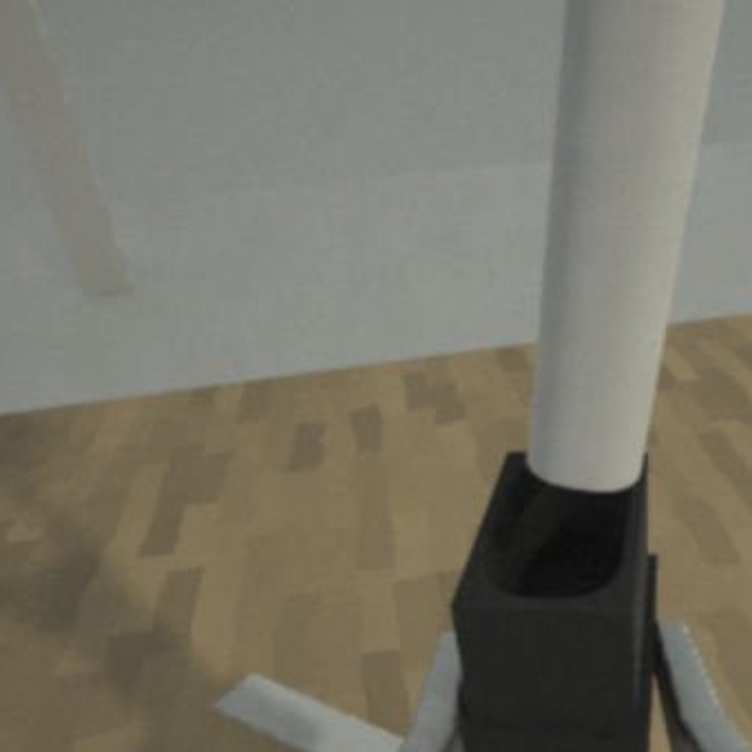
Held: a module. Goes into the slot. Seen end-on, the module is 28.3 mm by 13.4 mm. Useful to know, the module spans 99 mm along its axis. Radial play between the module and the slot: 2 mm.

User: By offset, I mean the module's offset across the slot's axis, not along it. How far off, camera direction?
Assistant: 2 mm too far from the camera.
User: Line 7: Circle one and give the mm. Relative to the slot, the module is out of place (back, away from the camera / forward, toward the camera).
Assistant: Back, away from the camera, 2 mm
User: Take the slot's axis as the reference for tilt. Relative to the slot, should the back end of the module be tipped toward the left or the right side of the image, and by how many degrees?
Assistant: Toward the left side, 9 degrees
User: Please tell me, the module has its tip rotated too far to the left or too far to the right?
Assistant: Too far to the left.
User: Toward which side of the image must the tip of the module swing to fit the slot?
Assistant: Right
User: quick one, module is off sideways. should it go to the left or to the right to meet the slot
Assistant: to the left
